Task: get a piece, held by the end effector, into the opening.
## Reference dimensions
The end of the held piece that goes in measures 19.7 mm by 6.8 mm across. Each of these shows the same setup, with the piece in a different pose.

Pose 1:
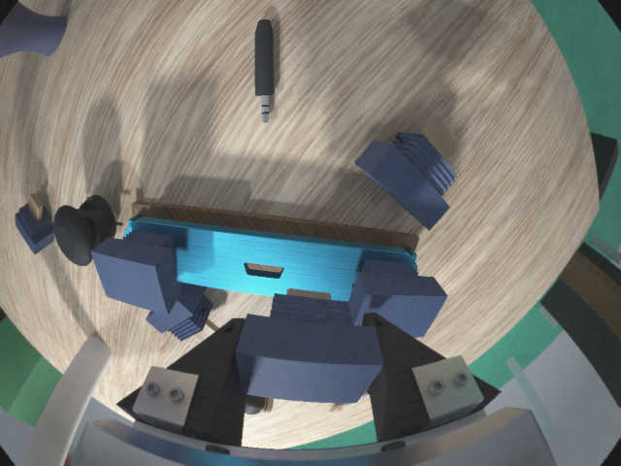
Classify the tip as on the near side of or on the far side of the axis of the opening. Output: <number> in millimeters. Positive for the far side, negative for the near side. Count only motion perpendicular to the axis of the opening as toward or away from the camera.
0
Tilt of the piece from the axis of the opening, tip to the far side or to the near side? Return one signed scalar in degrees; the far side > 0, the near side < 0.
0
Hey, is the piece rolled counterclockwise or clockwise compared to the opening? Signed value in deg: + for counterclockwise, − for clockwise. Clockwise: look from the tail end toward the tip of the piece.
0
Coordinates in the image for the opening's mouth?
(263,271)
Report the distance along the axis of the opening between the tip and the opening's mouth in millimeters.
16 mm

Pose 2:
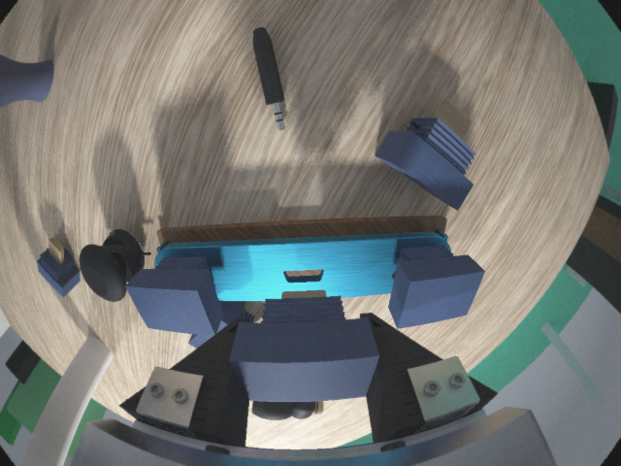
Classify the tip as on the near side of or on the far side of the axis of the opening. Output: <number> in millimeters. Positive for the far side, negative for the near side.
0
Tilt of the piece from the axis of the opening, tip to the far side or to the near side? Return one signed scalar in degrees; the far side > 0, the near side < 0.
0
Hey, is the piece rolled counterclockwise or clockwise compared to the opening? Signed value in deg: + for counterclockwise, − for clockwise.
0
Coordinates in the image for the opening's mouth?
(303,276)
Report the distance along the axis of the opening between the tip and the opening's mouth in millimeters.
15 mm

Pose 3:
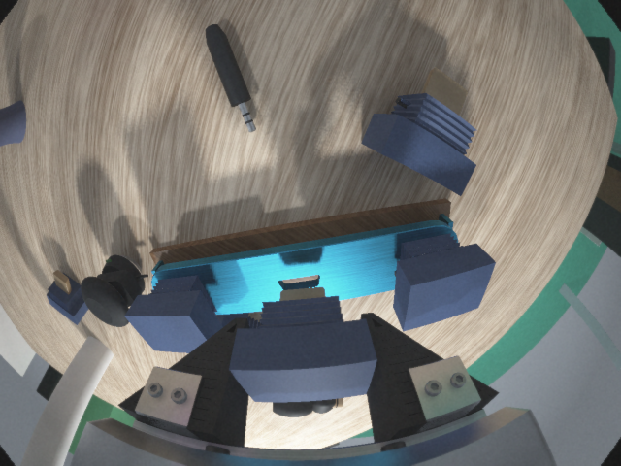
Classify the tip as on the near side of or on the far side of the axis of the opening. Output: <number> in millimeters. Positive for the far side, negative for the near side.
-1
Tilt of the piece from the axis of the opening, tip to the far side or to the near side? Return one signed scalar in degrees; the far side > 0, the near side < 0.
0
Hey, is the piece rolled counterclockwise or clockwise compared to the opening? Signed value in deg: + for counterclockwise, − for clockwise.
-4
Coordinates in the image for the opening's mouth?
(299,283)
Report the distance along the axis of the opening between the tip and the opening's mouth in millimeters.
9 mm

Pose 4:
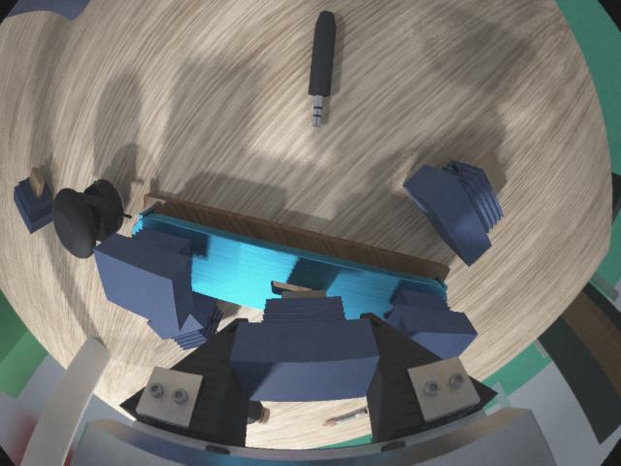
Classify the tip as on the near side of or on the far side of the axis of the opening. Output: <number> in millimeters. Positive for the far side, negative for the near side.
1
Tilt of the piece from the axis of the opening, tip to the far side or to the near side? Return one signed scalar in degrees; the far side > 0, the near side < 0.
0
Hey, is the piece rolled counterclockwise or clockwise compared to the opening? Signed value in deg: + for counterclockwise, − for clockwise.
16
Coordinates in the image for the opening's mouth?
(291,291)
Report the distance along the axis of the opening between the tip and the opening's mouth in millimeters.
1 mm

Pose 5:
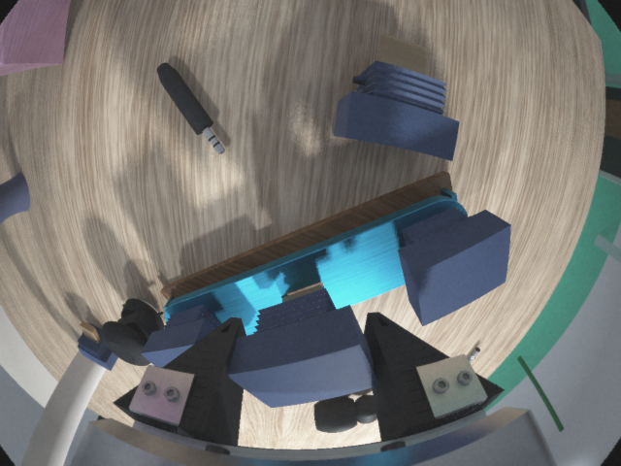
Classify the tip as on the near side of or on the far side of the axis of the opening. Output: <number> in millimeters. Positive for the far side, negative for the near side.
0
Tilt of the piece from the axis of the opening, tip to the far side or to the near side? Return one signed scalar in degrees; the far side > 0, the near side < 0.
0
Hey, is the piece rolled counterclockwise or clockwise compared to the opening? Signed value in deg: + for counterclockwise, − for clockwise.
0
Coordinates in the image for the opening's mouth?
(304,295)
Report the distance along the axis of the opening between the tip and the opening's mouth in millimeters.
1 mm

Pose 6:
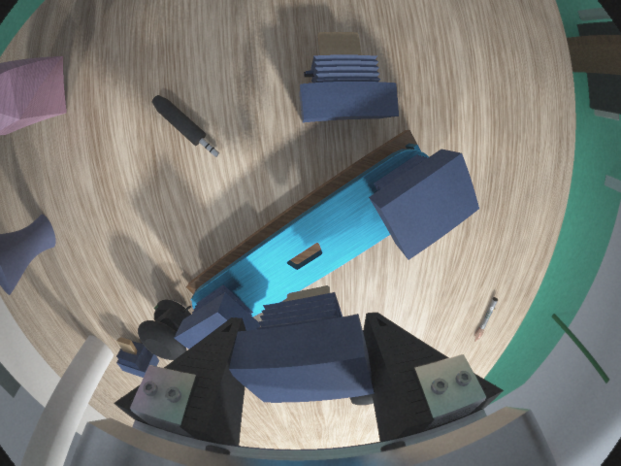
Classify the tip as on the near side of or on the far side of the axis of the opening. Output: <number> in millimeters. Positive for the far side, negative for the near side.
5
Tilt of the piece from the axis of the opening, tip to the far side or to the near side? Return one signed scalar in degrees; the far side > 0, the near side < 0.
-3
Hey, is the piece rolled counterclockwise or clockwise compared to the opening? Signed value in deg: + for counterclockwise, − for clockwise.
-18
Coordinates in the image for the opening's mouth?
(305,257)
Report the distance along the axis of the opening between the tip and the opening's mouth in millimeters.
25 mm

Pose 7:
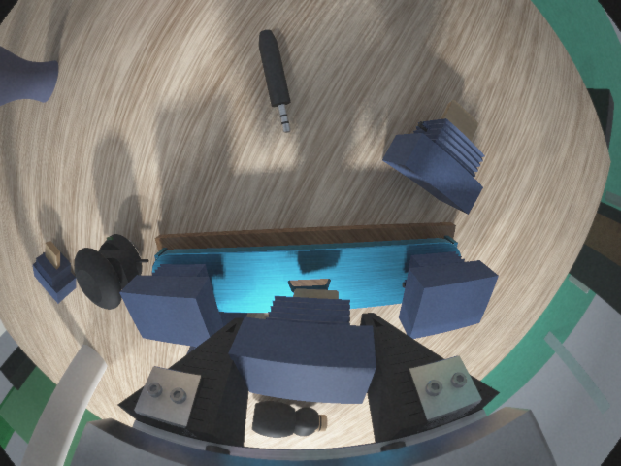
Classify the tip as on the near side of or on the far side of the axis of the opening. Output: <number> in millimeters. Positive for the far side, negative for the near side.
0
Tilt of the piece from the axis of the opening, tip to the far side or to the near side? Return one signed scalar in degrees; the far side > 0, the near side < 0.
-5
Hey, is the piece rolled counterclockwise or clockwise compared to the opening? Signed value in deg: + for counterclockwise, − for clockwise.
0
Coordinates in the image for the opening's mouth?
(309,286)
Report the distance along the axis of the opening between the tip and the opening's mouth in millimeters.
8 mm

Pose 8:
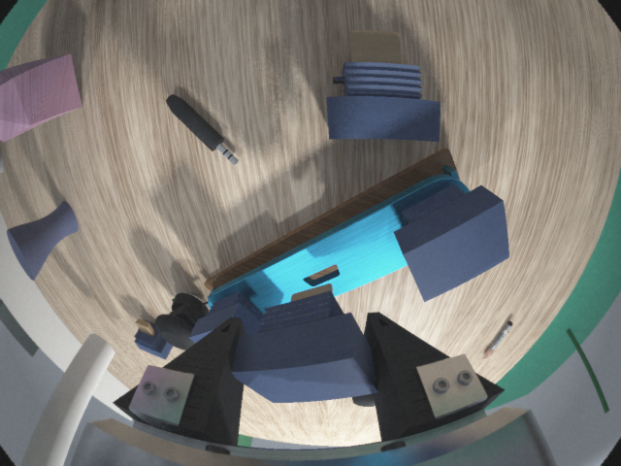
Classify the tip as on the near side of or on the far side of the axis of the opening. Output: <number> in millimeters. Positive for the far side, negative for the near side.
-4
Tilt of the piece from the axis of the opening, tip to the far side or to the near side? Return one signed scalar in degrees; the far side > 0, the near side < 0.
1
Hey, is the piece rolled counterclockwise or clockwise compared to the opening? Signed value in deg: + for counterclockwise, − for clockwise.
-8
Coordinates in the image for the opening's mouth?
(322,276)
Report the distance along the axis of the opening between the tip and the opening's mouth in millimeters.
17 mm
